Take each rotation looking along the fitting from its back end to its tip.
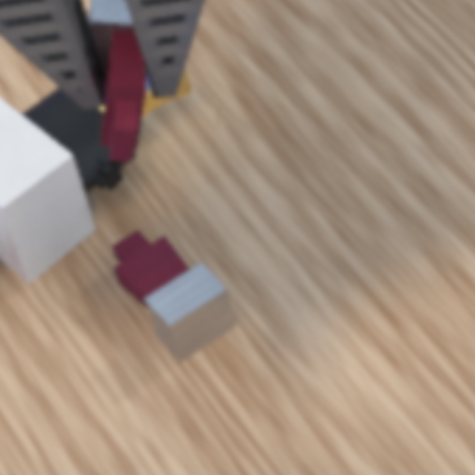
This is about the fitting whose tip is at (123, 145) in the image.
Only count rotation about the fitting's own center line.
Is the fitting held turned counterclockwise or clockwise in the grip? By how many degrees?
counterclockwise, 18.1°
